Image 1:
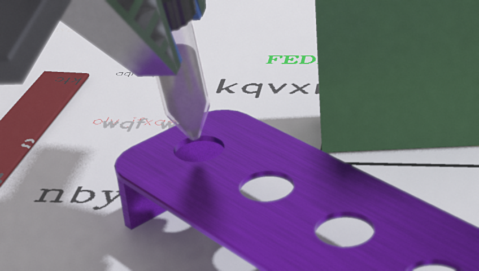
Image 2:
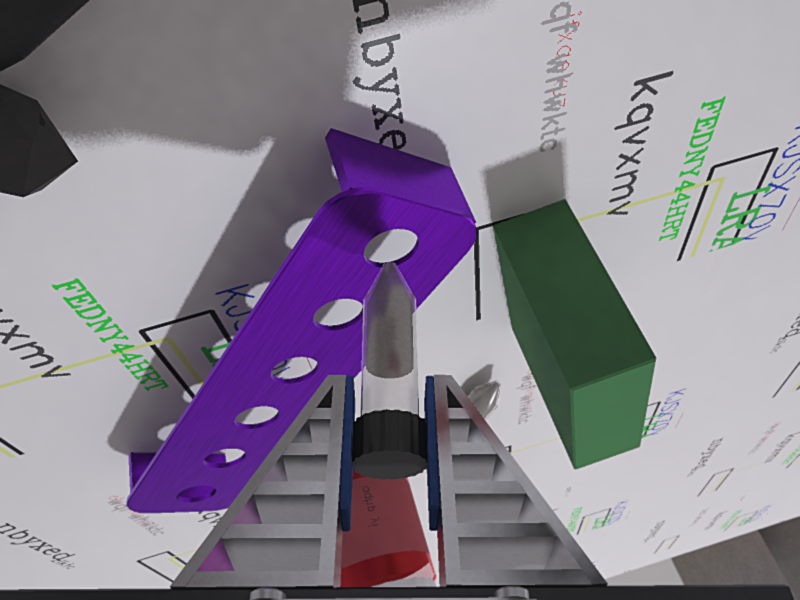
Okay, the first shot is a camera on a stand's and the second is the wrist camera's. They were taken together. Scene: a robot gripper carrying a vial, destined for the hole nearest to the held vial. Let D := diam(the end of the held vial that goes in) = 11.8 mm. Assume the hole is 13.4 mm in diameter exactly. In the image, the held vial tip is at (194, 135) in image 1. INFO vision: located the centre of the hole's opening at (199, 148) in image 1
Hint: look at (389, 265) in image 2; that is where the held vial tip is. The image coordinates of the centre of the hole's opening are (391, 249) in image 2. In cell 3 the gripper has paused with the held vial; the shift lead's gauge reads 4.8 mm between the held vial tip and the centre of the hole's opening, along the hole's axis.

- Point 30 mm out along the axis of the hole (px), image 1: (186, 45)
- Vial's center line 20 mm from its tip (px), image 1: (180, 78)
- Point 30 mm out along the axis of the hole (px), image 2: (428, 353)
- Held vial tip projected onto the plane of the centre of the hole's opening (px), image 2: (384, 249)
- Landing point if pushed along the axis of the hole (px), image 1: (196, 151)
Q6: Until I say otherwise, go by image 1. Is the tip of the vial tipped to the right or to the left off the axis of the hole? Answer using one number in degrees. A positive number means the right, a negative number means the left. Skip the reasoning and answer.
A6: 5
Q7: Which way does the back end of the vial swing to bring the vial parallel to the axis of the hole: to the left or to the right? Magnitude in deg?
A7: 5 degrees right
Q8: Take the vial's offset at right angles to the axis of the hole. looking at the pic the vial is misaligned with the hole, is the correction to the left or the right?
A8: to the right
